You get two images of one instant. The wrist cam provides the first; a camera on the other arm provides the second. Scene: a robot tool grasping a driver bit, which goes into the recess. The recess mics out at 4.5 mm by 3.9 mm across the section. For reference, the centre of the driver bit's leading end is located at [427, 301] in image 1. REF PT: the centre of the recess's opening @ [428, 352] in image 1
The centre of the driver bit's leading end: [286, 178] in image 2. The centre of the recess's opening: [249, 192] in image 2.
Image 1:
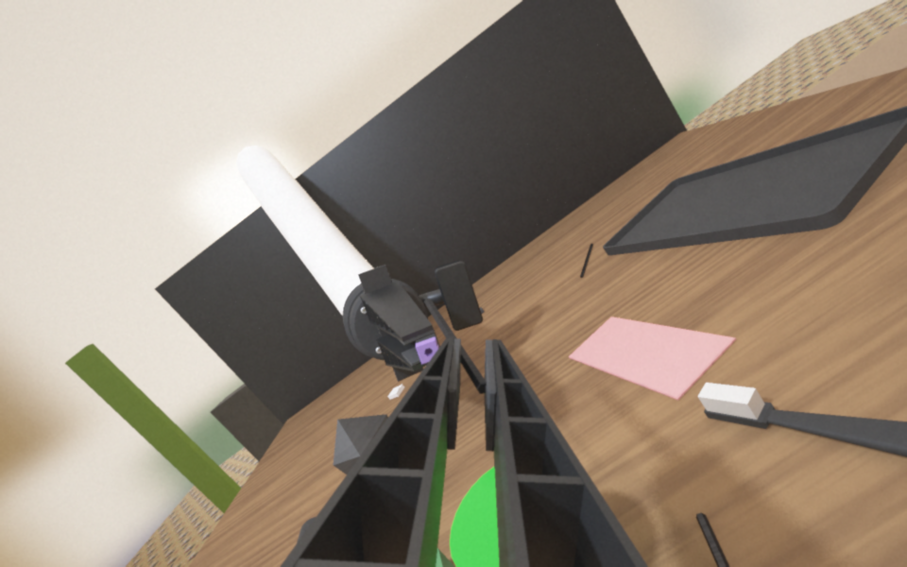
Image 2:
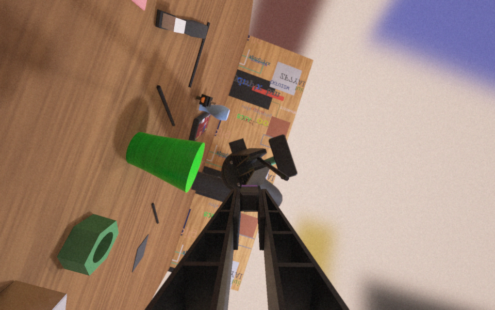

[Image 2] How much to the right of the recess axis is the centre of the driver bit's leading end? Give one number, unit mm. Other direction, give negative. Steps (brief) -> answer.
Leading end at [286, 178], recess at [249, 192]
Gap along the axis ≈ 8.0 mm
Pushed straight in, it lands at [289, 180]
Its miss has a component of 39.6 px right
Scale that way ≈ 1.59 px/mm
Offset = 39.6 / 1.59 = 24.9 mm
=> 24.9
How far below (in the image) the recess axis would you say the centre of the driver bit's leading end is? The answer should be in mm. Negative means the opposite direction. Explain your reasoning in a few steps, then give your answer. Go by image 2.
Leading end at [286, 178], recess at [249, 192]
Gap along the axis ≈ 8.0 mm
Pushed straight in, it lands at [289, 180]
Its miss has a component of 12.5 px toward the top of the picture
Scale that way ≈ 1.58 px/mm
Offset = 12.5 / 1.58 = 7.9 mm
=> -7.9
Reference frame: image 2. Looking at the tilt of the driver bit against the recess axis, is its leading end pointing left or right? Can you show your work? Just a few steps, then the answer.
Leading end at [286, 178]
50 mm back along its center line: [266, 164]
If it were straight, that would be at [277, 170]
The difference has a component of 10.8 px left
At about 1.12 px/mm, that's 10.8 / 1.12 = 9.6 mm
Its back end leans asin(9.6 / 50) = 11° that way, so its leading end points right
=> Right
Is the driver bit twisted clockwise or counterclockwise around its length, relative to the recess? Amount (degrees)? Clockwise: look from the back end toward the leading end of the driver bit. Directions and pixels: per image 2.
Can't tell exactly from this view: probably between 31 degrees clockwise and 1 degree counterclockwise. I'd look again from closer, or from another side.
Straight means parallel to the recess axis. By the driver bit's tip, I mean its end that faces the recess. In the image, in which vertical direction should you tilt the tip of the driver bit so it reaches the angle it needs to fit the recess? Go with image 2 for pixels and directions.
Up
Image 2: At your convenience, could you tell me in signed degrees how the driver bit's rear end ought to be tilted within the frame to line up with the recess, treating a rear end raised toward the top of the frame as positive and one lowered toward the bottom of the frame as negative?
-7°
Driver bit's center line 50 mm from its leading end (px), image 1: [453, 342]
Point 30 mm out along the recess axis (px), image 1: [429, 371]
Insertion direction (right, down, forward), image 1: [-0.09, -0.10, 0.99]
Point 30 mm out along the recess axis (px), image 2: [249, 184]
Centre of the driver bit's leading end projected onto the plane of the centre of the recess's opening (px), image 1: [427, 299]
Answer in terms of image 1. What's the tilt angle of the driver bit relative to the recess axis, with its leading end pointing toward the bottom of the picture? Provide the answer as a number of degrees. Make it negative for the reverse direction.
-8
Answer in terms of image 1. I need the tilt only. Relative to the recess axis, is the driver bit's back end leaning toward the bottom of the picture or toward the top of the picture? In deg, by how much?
Down, 8 degrees
